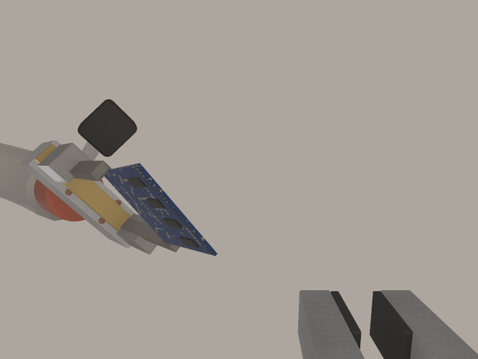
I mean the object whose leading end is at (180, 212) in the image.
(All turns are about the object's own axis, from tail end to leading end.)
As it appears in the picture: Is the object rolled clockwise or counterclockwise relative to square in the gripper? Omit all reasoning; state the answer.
Clockwise
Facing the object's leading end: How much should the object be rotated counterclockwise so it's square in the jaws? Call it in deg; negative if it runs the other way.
5
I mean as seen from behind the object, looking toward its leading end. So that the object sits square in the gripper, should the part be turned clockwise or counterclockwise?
Clockwise
